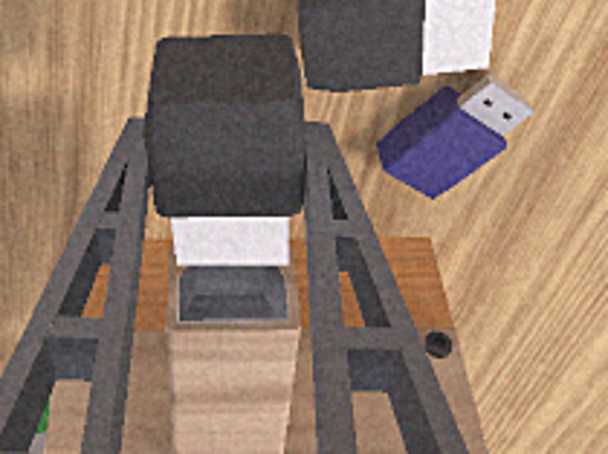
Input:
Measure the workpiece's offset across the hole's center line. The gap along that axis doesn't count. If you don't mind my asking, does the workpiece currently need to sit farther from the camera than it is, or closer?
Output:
closer
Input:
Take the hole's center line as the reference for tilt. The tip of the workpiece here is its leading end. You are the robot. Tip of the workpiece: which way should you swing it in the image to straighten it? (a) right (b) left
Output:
b
